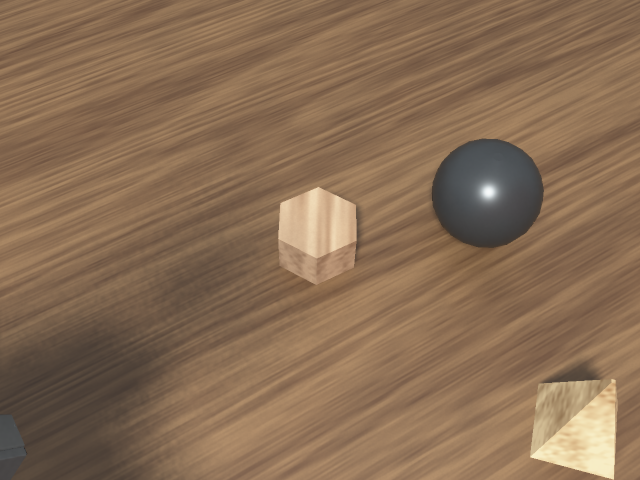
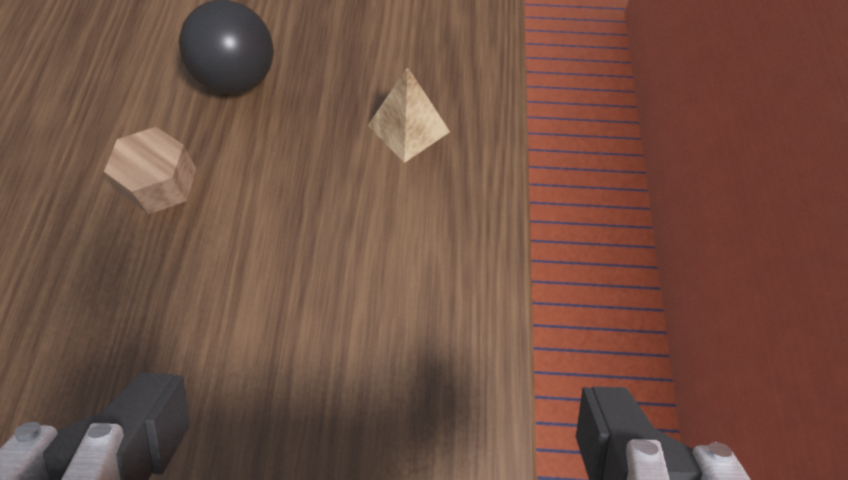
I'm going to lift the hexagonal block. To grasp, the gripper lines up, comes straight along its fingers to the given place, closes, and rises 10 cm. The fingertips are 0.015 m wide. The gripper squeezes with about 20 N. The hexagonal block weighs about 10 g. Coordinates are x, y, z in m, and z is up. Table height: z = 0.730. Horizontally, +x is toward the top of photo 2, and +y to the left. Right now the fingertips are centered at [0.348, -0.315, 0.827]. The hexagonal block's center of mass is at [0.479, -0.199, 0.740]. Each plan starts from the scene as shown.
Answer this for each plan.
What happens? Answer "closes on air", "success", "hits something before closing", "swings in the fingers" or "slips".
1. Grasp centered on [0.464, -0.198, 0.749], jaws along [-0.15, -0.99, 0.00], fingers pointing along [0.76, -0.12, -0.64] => slips
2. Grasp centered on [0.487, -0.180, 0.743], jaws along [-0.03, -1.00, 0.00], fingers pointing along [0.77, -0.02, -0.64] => success
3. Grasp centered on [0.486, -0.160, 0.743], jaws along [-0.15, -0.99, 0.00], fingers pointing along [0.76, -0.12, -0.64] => hits something before closing
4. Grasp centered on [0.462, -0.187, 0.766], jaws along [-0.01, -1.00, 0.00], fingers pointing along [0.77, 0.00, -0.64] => closes on air
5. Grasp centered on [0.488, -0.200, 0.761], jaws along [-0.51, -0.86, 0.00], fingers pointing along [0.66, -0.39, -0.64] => closes on air
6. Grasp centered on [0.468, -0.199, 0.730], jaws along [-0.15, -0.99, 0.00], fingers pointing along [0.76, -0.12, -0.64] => hits something before closing
